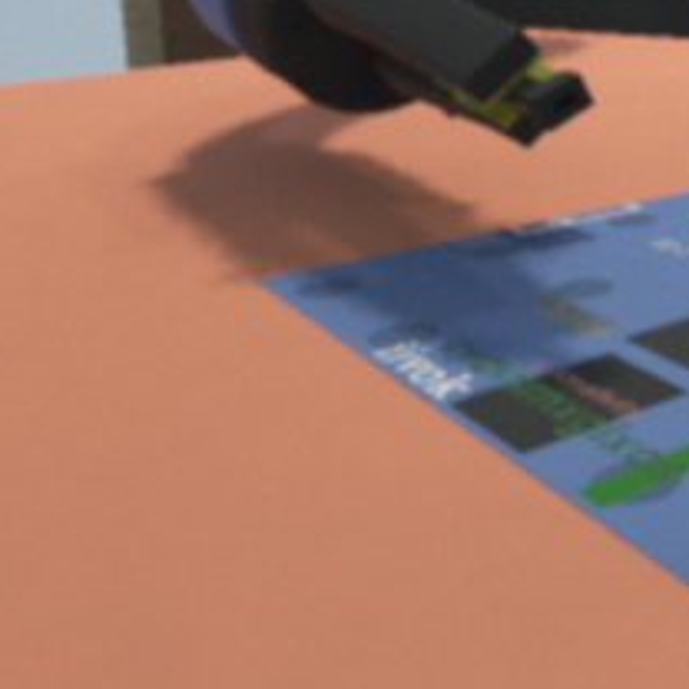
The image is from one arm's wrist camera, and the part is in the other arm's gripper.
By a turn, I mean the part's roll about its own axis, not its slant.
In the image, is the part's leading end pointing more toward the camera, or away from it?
toward
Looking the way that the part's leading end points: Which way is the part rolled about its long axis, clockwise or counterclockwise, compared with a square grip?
counterclockwise
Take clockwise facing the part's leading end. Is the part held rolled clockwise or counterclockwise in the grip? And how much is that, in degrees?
clockwise, 15 degrees
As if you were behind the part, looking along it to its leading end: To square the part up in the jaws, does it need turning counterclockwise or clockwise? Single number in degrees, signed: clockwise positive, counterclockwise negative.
+15
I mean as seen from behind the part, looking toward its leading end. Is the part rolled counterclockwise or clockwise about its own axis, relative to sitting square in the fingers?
counterclockwise
